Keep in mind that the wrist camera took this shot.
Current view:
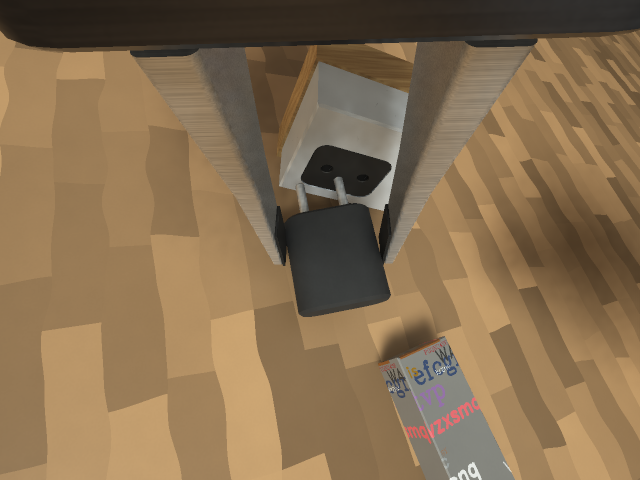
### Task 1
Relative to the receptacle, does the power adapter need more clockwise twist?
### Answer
Yes.
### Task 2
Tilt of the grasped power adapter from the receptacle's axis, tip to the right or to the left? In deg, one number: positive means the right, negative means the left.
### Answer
-11
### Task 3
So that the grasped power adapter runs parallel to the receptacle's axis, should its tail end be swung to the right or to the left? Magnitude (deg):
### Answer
left, 11 degrees
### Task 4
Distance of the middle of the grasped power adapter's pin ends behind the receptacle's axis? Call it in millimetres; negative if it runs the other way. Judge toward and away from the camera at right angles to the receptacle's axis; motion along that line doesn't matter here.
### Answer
+3
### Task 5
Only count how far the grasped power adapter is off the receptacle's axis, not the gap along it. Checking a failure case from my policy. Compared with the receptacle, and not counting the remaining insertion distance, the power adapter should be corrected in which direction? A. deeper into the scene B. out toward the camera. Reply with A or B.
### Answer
B
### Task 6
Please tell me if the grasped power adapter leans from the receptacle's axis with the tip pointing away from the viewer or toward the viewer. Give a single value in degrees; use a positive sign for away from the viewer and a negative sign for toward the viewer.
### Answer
-10
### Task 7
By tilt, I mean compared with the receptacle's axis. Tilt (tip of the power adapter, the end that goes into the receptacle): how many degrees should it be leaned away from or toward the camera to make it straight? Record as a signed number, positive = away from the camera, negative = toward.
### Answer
10°
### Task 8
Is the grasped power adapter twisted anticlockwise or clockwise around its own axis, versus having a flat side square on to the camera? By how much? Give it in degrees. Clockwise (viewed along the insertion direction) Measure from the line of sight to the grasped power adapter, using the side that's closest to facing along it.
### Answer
clockwise, 4 degrees
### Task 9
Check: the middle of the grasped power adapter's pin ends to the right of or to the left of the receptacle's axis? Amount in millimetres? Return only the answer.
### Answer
left, 13 mm
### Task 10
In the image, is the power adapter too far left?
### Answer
Yes
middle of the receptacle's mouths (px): (345, 173)
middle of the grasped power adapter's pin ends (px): (318, 181)
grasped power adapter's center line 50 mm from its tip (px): (339, 280)
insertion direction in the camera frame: [0.01, -0.87, 0.48]
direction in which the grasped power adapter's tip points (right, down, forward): [-0.19, -0.93, 0.33]
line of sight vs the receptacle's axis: 51 degrees
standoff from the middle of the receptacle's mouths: 2 mm
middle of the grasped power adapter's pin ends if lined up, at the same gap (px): (345, 177)
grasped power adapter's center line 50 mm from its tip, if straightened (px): (316, 276)
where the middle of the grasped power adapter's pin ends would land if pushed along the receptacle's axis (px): (318, 177)
